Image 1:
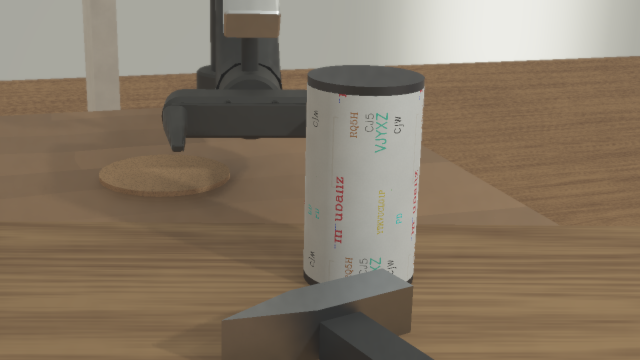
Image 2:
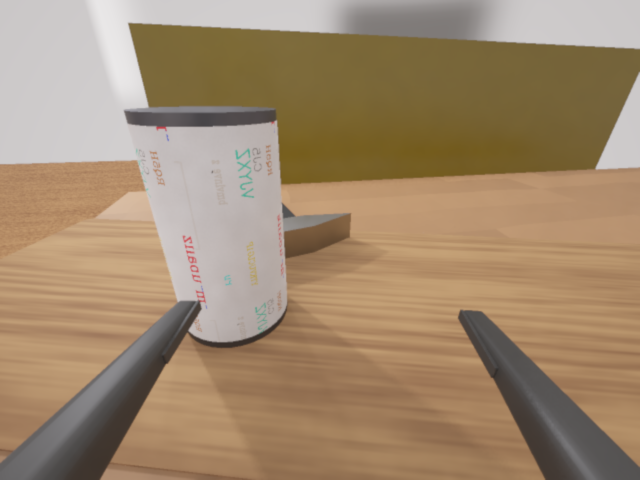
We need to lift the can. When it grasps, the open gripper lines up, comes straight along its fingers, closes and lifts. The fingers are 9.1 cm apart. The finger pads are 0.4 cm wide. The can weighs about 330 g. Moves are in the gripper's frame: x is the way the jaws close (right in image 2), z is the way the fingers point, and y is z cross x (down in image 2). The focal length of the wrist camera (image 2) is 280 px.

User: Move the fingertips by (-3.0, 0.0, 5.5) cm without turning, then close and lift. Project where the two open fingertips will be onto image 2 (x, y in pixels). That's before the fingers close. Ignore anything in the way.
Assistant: (189, 235) and (358, 239)

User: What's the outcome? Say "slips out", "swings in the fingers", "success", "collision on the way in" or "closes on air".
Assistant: collision on the way in

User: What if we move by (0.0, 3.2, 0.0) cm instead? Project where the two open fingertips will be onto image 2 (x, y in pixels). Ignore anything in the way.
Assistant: (215, 365) and (439, 375)

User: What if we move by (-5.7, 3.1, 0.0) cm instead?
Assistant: (81, 358) and (298, 367)
